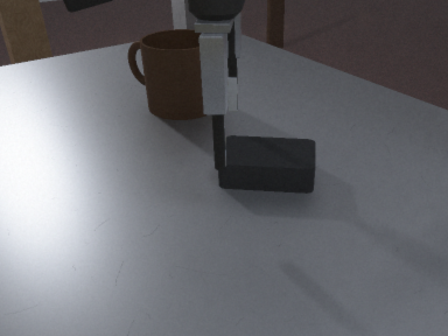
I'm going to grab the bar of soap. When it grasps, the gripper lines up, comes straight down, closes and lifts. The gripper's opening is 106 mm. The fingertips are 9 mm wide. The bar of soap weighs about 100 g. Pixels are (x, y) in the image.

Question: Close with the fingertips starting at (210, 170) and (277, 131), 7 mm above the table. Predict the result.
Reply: It slips out as the fingers close.
